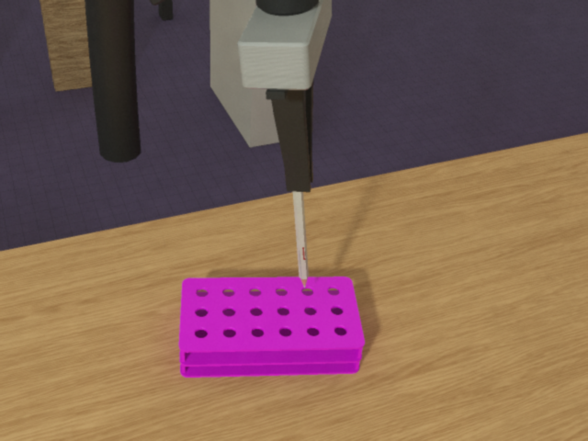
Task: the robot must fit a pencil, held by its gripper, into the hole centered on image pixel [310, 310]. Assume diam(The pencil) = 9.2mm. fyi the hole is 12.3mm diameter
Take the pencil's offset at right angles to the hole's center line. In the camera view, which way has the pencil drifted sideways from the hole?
To the left
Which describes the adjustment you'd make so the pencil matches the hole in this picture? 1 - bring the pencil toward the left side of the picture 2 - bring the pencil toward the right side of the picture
2
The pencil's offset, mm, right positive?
-8.4 mm
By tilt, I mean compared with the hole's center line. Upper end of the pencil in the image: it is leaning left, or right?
left
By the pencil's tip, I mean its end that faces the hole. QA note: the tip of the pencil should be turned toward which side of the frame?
Left
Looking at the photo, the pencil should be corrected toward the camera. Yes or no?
Yes
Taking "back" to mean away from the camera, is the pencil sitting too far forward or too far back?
too far back
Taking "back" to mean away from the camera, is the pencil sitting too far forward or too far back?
too far back
